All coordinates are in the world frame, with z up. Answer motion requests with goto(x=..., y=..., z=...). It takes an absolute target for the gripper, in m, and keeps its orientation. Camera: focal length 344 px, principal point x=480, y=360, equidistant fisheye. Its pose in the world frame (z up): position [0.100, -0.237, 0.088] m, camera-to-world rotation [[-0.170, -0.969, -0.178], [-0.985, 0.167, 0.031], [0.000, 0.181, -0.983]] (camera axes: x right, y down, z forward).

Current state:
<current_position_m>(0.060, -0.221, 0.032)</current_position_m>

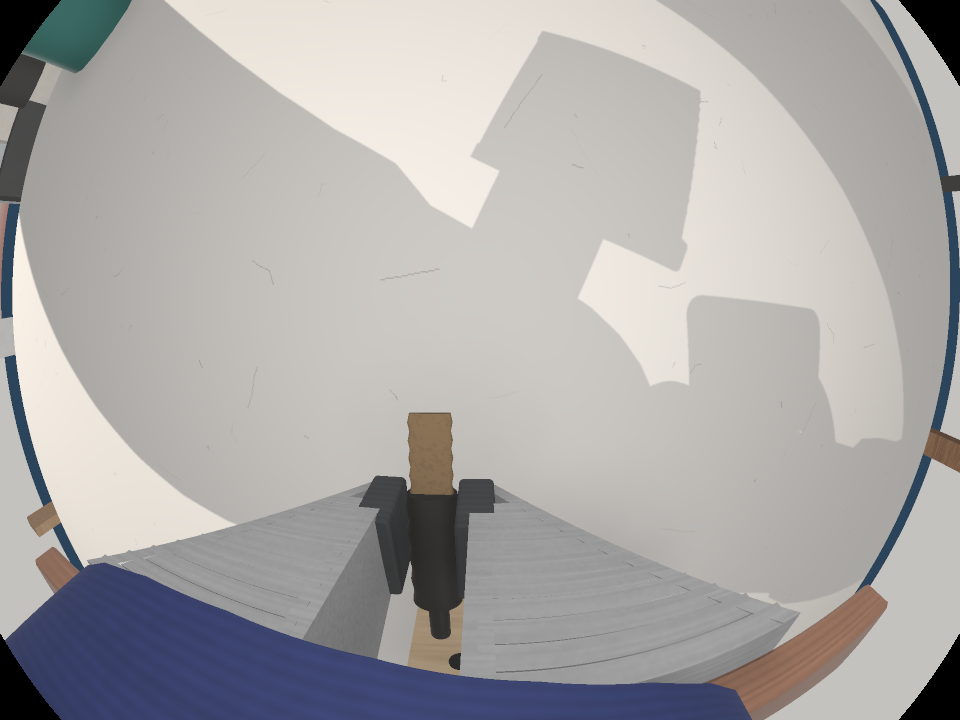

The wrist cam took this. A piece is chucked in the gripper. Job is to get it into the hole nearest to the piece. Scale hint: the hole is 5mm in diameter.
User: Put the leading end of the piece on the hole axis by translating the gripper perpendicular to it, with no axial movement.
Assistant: goto(x=0.059, y=-0.225, z=0.035)
